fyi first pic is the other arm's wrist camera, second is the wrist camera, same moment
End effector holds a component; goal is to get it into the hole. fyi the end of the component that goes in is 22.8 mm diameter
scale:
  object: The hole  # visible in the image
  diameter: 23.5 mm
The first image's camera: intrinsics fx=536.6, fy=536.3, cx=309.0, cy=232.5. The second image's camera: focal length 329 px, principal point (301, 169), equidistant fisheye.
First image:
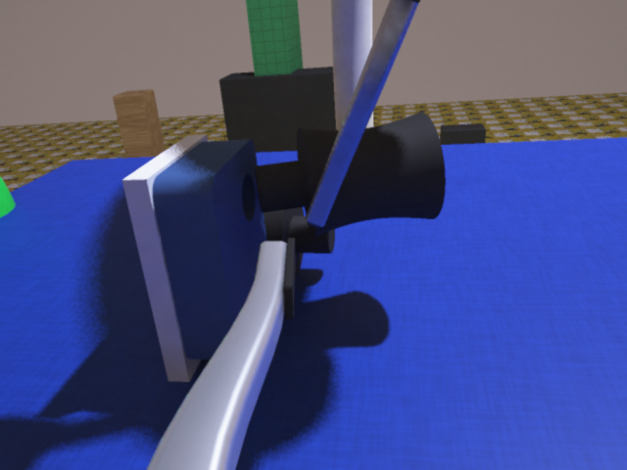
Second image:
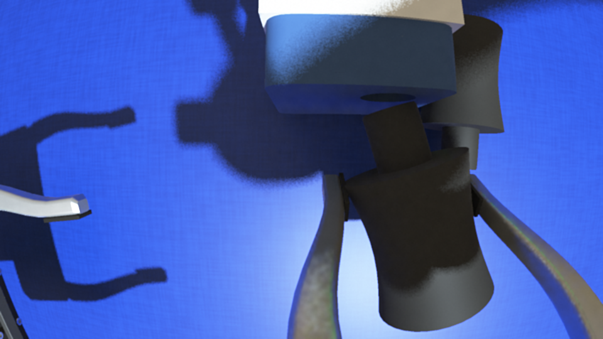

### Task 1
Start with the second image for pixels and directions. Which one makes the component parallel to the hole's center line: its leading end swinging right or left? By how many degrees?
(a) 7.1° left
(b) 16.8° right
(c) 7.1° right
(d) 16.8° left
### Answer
b
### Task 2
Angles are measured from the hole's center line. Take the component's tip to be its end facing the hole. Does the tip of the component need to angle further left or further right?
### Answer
Further right
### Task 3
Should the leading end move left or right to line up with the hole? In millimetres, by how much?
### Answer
0 mm
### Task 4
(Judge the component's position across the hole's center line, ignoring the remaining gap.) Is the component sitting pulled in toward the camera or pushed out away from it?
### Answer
Pulled in toward the camera, 4 mm.
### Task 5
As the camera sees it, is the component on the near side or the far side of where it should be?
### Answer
the near side
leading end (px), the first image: (257, 189)
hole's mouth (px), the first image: (249, 197)
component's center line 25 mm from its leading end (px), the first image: (308, 182)
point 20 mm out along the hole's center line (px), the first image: (289, 196)
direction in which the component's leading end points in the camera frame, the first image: [-0.98, 0.15, -0.10]
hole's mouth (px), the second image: (388, 97)
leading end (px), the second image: (388, 109)
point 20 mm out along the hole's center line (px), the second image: (388, 146)
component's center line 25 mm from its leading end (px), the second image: (406, 169)
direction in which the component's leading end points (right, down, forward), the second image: [-0.30, -0.95, -0.04]
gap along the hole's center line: 5 mm
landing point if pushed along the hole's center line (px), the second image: (388, 96)
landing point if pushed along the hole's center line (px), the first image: (247, 189)
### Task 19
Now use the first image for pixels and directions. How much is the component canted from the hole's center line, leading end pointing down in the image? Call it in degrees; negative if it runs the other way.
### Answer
6.3
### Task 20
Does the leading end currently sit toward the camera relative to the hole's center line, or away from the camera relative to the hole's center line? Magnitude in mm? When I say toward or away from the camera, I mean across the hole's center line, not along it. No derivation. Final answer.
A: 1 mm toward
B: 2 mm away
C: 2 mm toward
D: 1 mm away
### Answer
C
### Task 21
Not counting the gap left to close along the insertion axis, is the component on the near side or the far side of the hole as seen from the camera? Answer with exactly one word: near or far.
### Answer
near
